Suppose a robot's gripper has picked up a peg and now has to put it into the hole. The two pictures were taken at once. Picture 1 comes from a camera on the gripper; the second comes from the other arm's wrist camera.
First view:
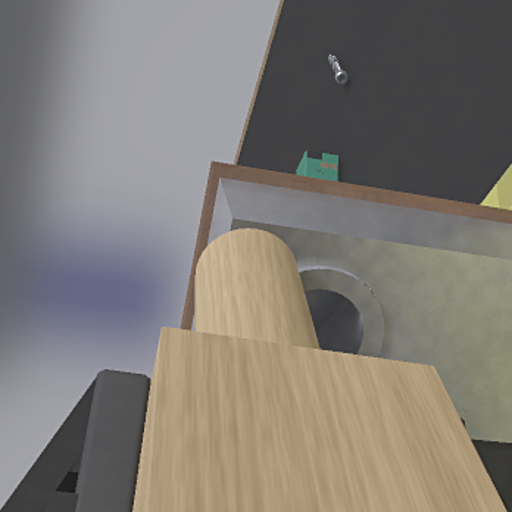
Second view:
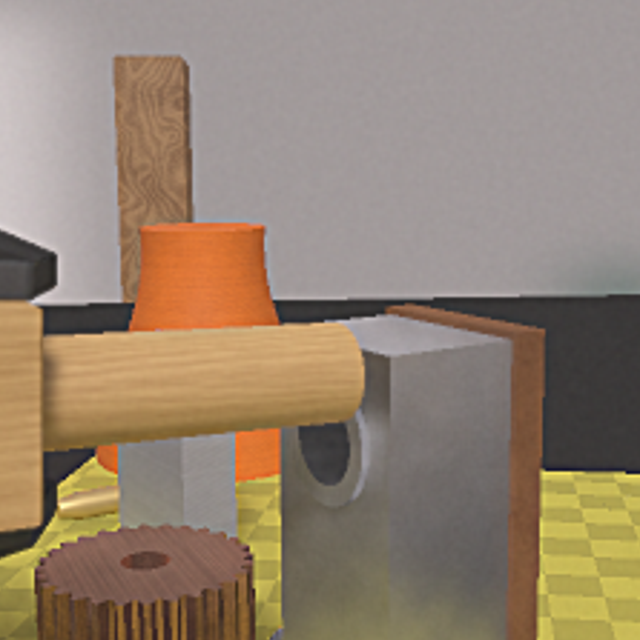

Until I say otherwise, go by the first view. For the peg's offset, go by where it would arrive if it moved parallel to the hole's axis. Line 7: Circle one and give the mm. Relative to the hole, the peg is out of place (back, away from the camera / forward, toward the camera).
Forward, toward the camera, 15 mm

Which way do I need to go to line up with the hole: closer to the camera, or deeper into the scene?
Deeper into the scene.

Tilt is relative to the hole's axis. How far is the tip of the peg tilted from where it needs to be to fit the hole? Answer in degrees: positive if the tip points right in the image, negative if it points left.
+3°

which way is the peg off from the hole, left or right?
left
